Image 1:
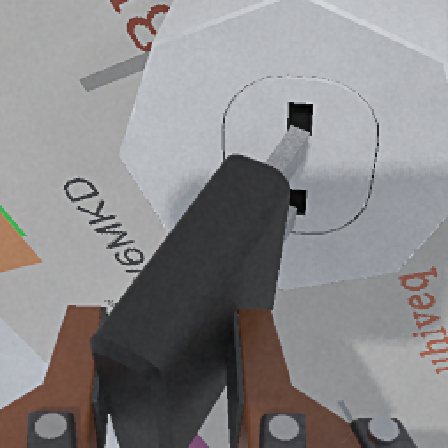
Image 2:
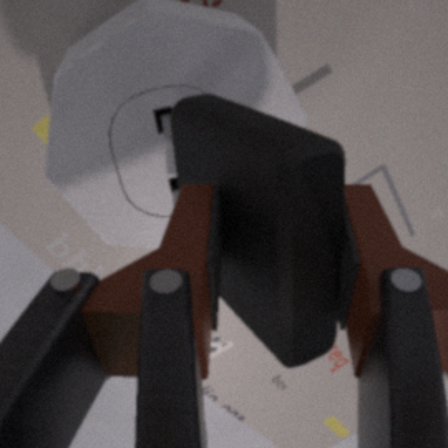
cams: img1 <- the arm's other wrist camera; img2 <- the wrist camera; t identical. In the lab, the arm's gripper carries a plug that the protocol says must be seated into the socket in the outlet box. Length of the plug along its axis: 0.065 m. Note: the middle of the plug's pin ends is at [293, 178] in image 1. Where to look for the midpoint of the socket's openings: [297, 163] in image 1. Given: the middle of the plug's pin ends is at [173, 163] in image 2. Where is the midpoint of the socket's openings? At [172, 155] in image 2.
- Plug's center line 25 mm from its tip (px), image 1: [239, 260]
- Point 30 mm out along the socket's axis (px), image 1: [276, 259]
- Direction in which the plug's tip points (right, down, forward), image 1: [0.49, -0.76, 0.44]
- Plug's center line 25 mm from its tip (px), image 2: [213, 193]
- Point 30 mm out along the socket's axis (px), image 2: [184, 209]
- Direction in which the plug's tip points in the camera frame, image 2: [-0.47, -0.38, 0.80]
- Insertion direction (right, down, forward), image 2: [-0.21, -0.54, 0.82]
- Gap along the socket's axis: 5.4 mm
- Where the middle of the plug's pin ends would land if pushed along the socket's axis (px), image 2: [172, 155]
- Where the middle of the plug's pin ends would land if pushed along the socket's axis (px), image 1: [297, 163]
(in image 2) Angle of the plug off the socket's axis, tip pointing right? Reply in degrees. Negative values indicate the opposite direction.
-17
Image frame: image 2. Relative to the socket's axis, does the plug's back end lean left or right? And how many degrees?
17° right
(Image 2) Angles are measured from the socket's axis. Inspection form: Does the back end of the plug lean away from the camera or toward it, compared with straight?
The back end leans 5° toward the camera.
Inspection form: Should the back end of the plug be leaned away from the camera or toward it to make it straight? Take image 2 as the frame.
The back end should be leaned 5° away from the camera.
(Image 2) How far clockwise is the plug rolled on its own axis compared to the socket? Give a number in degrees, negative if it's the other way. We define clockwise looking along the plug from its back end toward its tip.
6
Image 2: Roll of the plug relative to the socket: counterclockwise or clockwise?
Clockwise
